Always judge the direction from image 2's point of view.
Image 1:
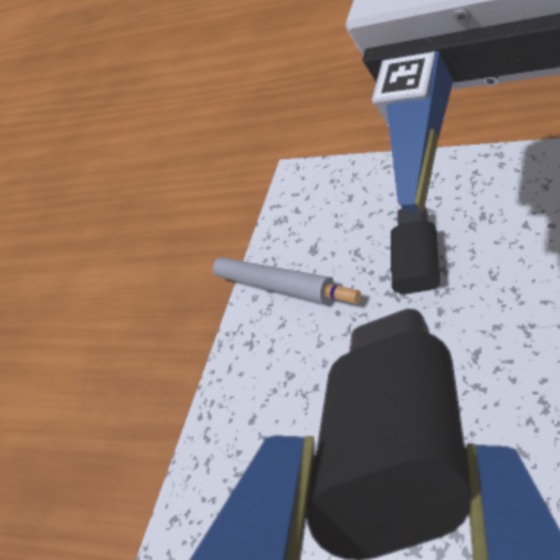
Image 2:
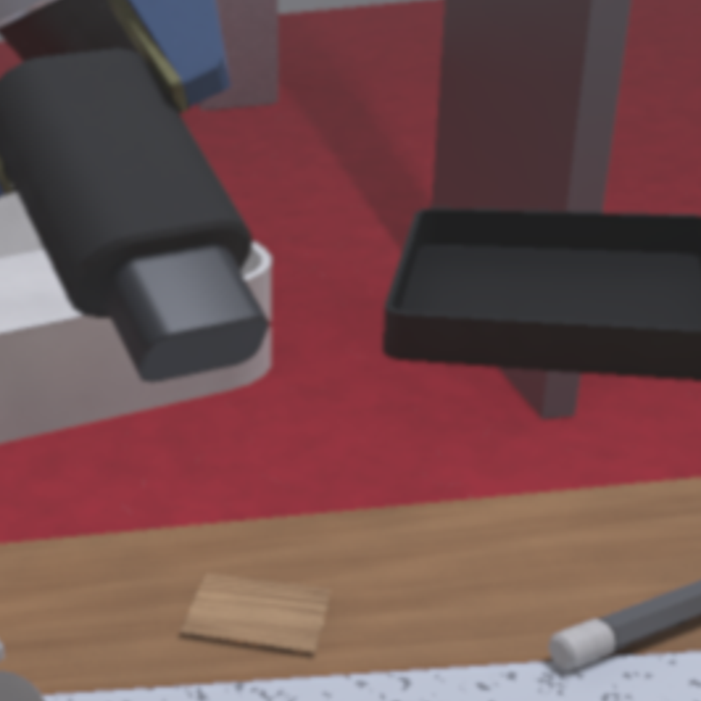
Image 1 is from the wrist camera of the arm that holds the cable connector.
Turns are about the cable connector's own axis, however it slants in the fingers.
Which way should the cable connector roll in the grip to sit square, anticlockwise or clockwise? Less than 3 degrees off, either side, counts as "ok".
anticlockwise
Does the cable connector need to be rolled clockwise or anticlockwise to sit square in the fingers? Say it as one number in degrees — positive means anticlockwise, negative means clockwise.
+24.5
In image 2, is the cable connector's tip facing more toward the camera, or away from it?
toward
